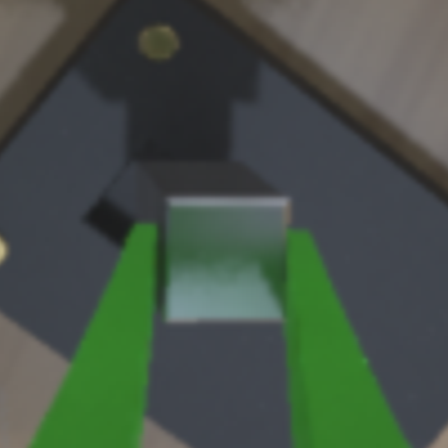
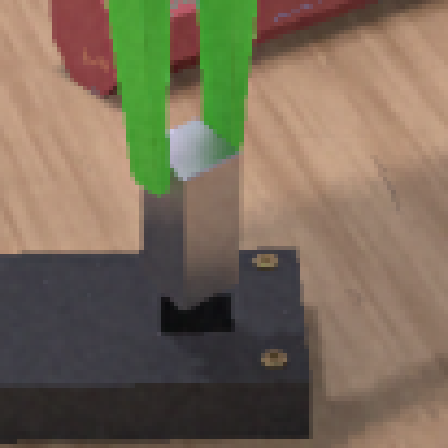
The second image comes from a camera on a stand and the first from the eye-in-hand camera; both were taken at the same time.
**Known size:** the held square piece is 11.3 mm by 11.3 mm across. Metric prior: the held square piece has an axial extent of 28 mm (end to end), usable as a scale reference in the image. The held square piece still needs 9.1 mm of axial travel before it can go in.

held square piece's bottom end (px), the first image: (188, 212)
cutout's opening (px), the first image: (156, 211)
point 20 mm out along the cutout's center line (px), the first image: (157, 272)
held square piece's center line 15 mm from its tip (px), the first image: (207, 236)
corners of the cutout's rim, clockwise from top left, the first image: (148, 142), (227, 202), (164, 278), (84, 219)
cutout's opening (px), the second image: (196, 313)
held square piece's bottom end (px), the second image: (190, 279)
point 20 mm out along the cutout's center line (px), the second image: (194, 208)
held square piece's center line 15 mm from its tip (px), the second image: (190, 210)
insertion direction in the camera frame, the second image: [0.05, 0.88, 0.47]
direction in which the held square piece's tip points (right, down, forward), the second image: [0.04, 0.78, 0.63]
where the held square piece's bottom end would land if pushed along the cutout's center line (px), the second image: (191, 327)
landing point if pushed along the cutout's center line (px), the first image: (186, 187)
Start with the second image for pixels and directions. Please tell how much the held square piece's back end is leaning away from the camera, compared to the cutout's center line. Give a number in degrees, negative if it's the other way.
-11
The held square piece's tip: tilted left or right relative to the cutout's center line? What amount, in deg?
1° left
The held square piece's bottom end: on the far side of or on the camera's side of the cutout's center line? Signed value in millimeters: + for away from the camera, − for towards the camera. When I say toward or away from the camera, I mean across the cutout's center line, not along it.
-4.3
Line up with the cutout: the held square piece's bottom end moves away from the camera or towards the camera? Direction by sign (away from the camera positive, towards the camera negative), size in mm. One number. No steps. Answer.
4.3
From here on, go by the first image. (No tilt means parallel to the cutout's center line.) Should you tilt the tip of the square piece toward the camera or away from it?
toward
